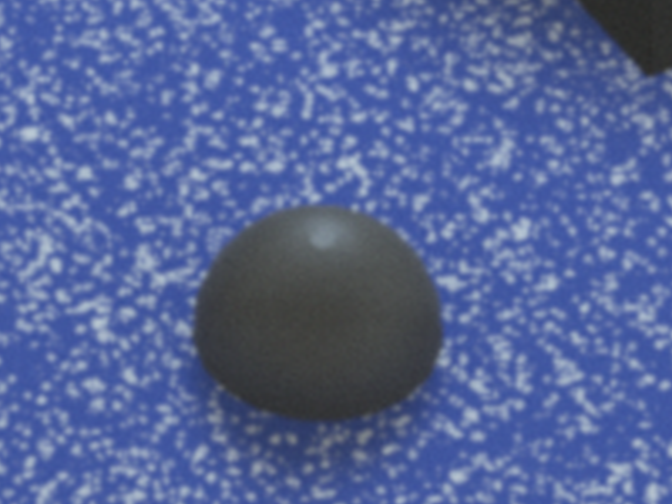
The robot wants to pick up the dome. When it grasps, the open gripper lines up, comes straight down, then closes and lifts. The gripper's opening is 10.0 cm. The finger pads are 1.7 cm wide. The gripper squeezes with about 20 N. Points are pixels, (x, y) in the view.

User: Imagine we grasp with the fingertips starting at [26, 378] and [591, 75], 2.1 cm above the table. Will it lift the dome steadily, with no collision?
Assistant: No
